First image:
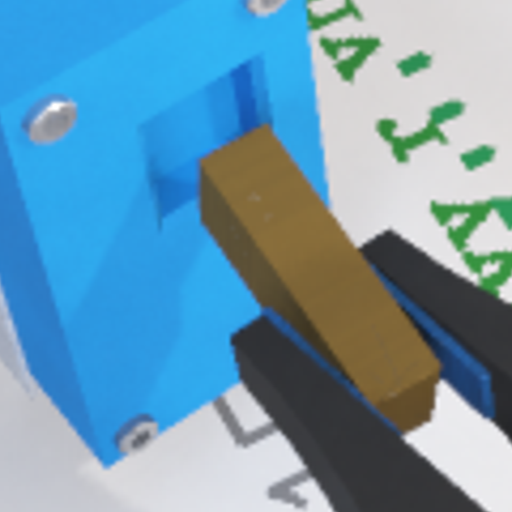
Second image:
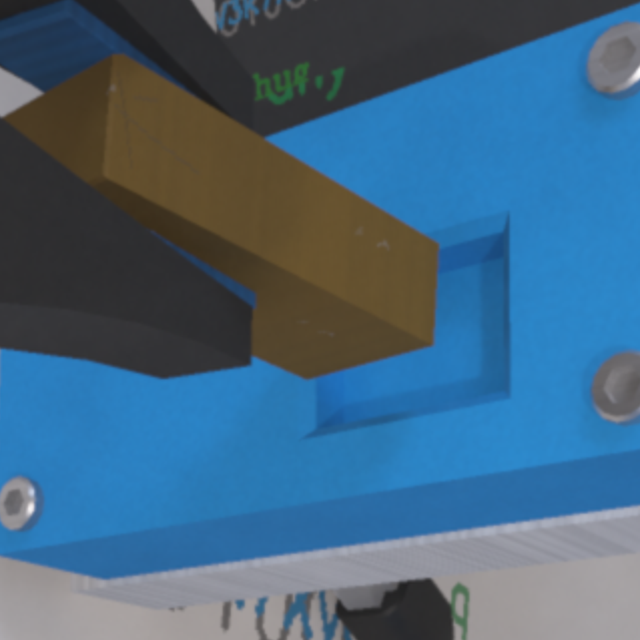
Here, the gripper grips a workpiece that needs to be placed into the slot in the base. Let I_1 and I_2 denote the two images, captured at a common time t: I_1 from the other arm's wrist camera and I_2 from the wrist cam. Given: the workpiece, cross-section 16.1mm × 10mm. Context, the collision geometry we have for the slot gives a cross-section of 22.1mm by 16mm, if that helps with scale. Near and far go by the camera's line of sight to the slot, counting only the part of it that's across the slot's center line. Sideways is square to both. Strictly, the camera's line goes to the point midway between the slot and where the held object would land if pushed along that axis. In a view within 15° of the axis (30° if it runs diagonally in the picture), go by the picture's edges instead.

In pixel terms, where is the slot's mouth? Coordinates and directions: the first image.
(210, 145)
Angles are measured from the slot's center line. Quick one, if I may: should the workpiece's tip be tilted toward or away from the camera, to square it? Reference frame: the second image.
Away
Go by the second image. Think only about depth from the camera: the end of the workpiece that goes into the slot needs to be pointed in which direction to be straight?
Away from the camera
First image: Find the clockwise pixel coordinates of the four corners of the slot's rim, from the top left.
(146, 127), (254, 63), (269, 162), (168, 225)
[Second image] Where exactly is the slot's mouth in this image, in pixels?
(398, 330)
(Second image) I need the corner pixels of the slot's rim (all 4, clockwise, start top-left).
(309, 278), (497, 226), (497, 387), (308, 426)
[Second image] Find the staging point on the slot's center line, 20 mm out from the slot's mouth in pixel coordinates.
(281, 262)
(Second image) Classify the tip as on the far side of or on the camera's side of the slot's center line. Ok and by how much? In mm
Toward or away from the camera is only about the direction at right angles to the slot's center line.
0 mm
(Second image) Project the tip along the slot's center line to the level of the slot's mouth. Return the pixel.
(398, 330)
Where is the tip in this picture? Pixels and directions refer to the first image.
(231, 170)
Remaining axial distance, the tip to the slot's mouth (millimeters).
5 mm
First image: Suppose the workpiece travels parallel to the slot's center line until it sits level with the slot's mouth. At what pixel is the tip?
(210, 146)
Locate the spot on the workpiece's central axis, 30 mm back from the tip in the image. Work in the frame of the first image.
(361, 353)
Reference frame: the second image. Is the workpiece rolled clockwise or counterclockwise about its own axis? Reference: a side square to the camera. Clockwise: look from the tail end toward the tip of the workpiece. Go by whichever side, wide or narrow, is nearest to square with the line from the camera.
counterclockwise
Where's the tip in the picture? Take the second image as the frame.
(372, 315)
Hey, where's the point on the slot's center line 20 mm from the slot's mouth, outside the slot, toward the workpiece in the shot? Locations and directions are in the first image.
(301, 250)
